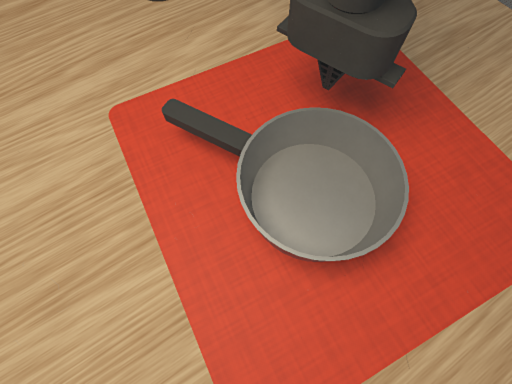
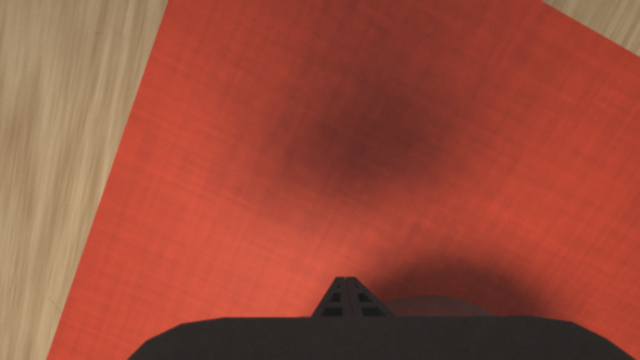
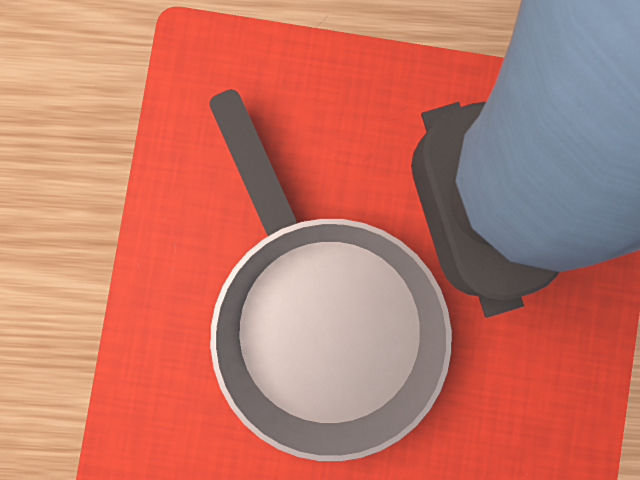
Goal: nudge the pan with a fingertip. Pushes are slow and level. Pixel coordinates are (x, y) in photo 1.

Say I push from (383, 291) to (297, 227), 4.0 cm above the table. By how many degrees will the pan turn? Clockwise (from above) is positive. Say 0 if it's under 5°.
24
